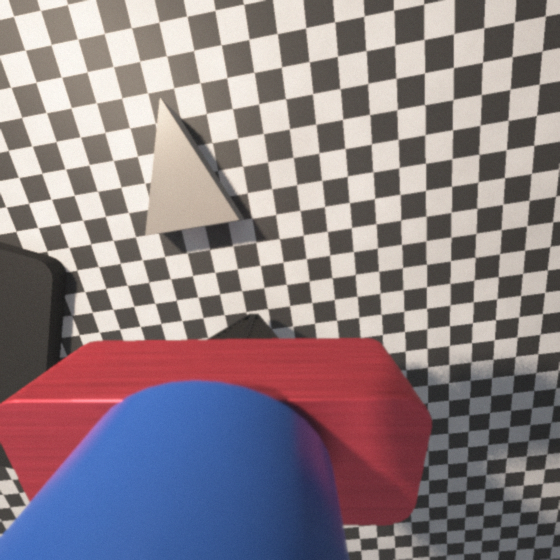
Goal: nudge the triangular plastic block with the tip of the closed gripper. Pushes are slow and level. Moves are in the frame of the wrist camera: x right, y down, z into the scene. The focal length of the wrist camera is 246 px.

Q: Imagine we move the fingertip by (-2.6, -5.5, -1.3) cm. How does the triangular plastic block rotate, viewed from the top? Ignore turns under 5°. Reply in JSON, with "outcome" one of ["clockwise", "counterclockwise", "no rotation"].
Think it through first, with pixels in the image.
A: The push goes from (254, 317) to (200, 214).
In the image, it goes mostly up.
The center of mass is at (188, 189).
The push's line passes through the center of mass.
Pushing up, through the center of mass, slides it with almost no turn.
Answer: {"outcome": "no rotation"}

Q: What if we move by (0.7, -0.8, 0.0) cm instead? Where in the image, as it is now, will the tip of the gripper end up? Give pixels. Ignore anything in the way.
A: (266, 303)

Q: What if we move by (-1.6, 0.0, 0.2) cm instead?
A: (227, 317)

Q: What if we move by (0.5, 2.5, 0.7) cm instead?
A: (263, 358)

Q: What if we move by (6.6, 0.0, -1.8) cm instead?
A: (382, 323)

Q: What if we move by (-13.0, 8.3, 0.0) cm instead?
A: (25, 462)
